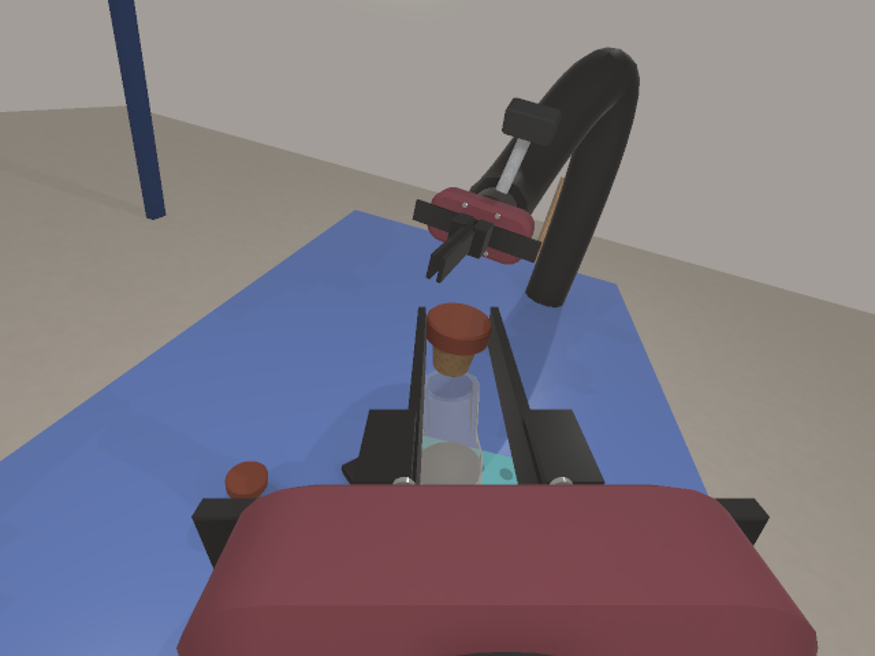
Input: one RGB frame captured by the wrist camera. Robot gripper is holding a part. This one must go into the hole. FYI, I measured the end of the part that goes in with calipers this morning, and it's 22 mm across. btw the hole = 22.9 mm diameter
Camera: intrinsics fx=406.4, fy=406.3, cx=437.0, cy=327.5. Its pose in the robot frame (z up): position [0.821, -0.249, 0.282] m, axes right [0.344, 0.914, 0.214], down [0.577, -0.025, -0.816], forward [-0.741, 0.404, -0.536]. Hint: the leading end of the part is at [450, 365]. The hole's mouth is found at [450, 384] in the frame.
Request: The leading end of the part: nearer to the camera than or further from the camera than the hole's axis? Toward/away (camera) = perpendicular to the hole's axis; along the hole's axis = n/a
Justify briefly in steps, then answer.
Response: Leading end at [450, 365], hole at [450, 384]
Gap along the axis ≈ 8.9 mm
Pushed straight in, it lands at [450, 379]
Its miss has a component of 4.6 px further from the camera
Scale that way ≈ 1.16 px/mm
Offset = 4.6 / 1.16 = 4.0 mm
Answer: further
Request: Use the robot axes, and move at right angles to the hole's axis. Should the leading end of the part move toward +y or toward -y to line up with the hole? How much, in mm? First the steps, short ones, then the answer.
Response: Move to the right ≈ -0.1 mm, along [0.38, 0.90, 0.22]
Move further from the camera ≈ -3.9 mm, along [-0.91, 0.40, -0.08]
y: -0.1 × 0.9 + -3.9 × 0.4 = -1.6 mm
Answer: -y, 1.6 mm
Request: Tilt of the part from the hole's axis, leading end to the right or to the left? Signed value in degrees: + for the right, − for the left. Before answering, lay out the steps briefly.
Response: Leading end at [450, 365]
20 mm back along its center line: [457, 332]
If it were straight, that would be at [451, 329]
The difference has a component of 6.3 px to the right
At about 2.12 px/mm, that's 6.3 / 2.12 = 3.0 mm
Its rear end leans asin(3.0 / 20) = 9° that way, so its leading end points to the left
Answer: -9
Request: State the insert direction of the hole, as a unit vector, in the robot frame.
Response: [0.16, 0.17, -0.97]
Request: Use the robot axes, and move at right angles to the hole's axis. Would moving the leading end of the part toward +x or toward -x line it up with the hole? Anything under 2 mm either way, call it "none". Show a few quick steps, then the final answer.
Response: Move to the right ≈ -0.1 mm, along [0.38, 0.90, 0.22]
Move further from the camera ≈ -3.9 mm, along [-0.91, 0.40, -0.08]
x: -0.1 × 0.38 + -3.9 × -0.91 = 3.5 mm
Answer: +x
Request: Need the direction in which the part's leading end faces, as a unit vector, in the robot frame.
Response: [0.02, 0.07, -1.00]
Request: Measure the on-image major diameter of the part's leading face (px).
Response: 36 px
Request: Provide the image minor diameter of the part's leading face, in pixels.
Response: 22 px
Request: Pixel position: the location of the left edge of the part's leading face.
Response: [432, 362]
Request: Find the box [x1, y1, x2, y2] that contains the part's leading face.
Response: [432, 353, 468, 377]
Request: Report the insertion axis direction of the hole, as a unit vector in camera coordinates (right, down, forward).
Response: [0.00, 0.88, 0.47]
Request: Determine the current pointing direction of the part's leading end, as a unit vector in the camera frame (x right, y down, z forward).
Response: [-0.14, 0.82, 0.55]
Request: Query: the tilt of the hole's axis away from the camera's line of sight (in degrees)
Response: 54 degrees
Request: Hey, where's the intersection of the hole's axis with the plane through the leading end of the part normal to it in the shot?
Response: [450, 369]
